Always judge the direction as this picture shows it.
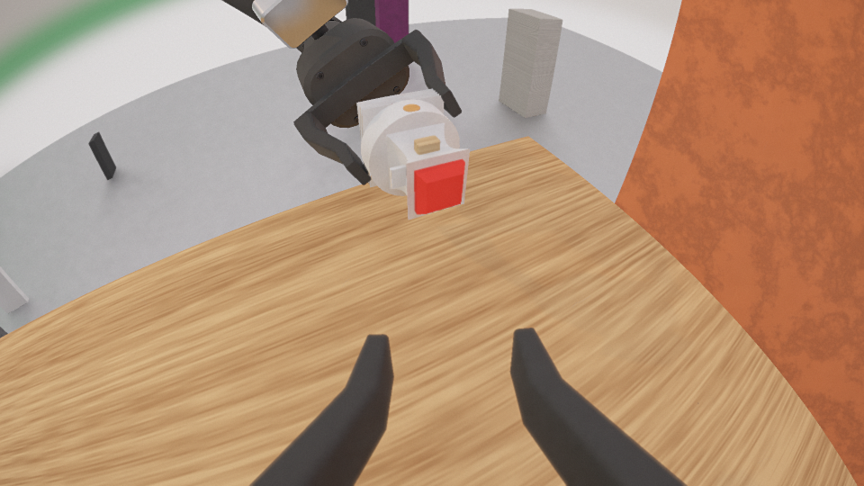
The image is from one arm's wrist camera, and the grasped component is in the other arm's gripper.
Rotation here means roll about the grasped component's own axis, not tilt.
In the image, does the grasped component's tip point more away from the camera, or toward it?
Toward
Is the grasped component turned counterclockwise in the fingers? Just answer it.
No
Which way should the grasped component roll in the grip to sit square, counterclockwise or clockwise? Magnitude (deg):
Counterclockwise, 29 degrees
